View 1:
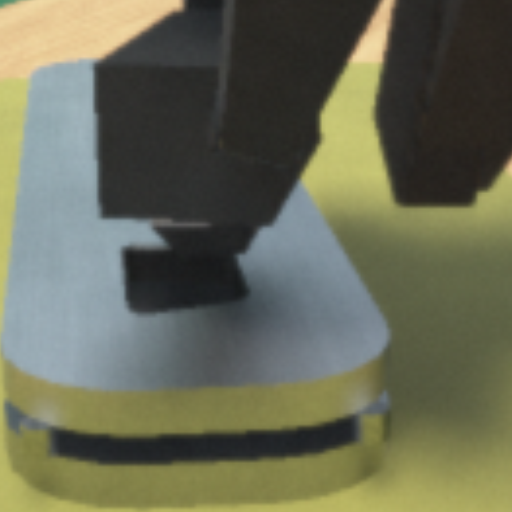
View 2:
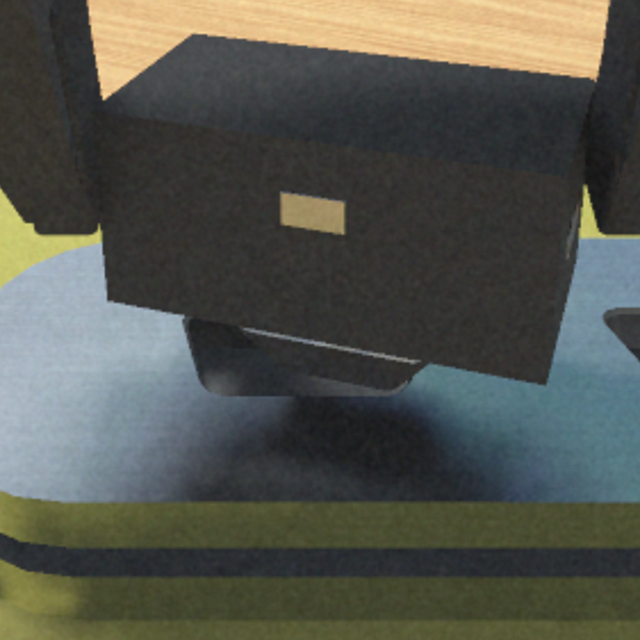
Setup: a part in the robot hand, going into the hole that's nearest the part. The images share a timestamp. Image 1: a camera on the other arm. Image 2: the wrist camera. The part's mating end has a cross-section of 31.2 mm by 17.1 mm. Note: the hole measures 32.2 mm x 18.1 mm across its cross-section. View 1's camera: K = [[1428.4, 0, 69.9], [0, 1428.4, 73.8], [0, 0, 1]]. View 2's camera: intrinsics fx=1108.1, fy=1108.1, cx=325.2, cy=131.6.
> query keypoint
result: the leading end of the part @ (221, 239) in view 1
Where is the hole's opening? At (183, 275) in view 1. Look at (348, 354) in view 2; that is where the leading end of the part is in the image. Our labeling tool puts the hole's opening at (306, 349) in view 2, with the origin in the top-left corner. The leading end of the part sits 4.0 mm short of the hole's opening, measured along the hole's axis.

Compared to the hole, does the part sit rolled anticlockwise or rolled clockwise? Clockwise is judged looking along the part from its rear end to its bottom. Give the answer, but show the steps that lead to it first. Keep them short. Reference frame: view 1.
Across its bottom, its midline runs from (189, 237) to (253, 241)
Matched to the hole, that would run from (188, 240) to (253, 237)
So it's rolled about 18° clockwise
So: Clockwise
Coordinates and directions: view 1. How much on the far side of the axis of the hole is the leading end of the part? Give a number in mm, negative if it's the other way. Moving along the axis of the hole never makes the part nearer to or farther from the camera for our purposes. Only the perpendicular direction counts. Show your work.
View 1: bottom at (221, 239), hole at (183, 275)
View 2: bottom at (348, 354), hole at (306, 349)
Let g be the gap along the axis, d the offset away from view 1's camera, and s the offset to the right in view 1
s ≈ 6.4 mm
In view 1 it looks 5.7 mm out along the axis: 0.94 g + 0.34 d = 5.7
In view 2 it looks 5.2 mm across the axis (right is positive): 0.99 d - 0.11 s = 5.2
Solving: g = 3.9 mm, d = 6.0 mm
So: 6.0
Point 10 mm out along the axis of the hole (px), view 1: (181, 216)
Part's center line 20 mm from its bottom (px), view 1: (218, 121)
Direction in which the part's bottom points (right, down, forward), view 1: [0.05, 0.98, 0.20]
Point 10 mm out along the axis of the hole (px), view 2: (305, 282)
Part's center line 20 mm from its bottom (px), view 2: (350, 210)
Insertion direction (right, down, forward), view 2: [0.00, 0.91, 0.41]
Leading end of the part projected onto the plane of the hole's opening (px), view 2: (348, 381)
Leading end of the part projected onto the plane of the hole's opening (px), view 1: (221, 262)
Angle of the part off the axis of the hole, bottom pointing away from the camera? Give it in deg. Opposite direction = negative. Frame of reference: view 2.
0
